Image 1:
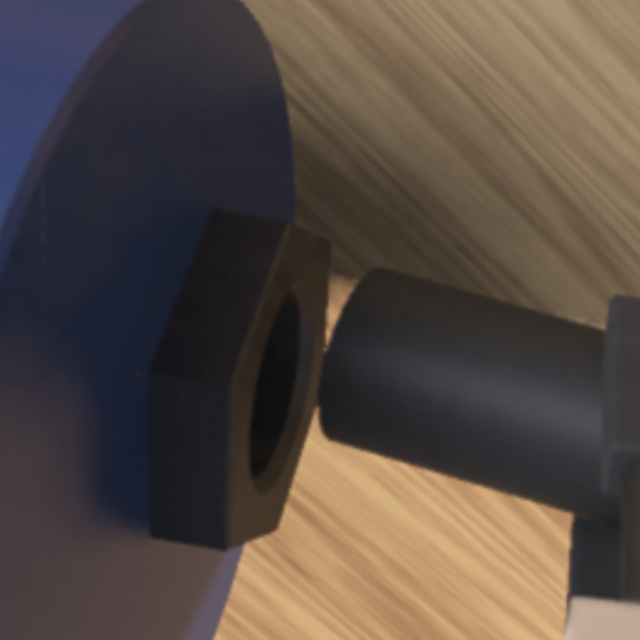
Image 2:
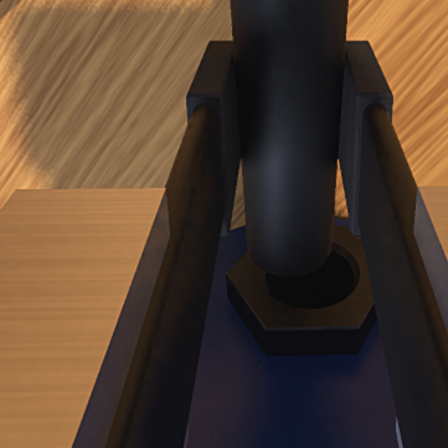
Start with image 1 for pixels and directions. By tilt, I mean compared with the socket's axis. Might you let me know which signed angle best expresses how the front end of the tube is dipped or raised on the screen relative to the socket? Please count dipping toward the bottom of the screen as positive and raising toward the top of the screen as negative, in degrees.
-6°
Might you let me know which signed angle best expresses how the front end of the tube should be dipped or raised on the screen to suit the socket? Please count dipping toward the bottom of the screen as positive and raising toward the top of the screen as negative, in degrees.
+6°
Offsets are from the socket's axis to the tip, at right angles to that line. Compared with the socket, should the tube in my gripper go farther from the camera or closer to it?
It should go farther from the camera.
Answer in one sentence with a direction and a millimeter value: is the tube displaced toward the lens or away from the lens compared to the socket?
It is displaced 0.9 mm toward the lens.
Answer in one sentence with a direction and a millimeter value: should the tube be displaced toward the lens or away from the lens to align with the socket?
It should be displaced 0.9 mm away from the lens.
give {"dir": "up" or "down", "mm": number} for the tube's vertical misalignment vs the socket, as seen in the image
{"dir": "up", "mm": 4.9}
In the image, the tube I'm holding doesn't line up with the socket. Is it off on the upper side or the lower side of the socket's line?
upper
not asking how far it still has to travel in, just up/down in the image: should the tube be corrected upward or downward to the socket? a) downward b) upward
a
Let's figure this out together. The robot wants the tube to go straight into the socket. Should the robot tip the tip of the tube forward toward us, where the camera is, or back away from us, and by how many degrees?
Forward toward us, 9 degrees.
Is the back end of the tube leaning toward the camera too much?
Yes
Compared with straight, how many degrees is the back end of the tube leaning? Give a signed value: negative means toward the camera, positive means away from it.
-9°
